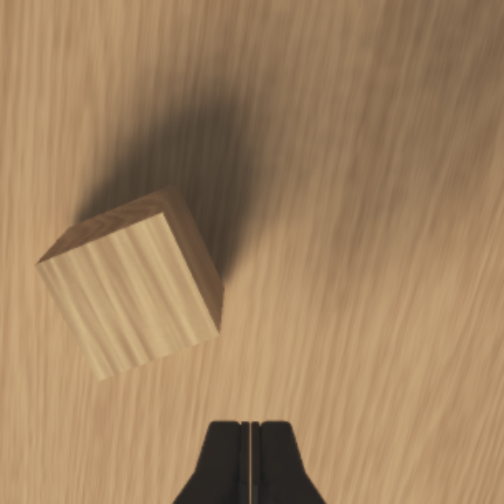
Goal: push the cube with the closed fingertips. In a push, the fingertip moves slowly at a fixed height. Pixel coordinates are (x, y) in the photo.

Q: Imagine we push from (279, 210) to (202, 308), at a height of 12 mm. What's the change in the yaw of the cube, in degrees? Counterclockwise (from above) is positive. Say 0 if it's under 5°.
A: -25
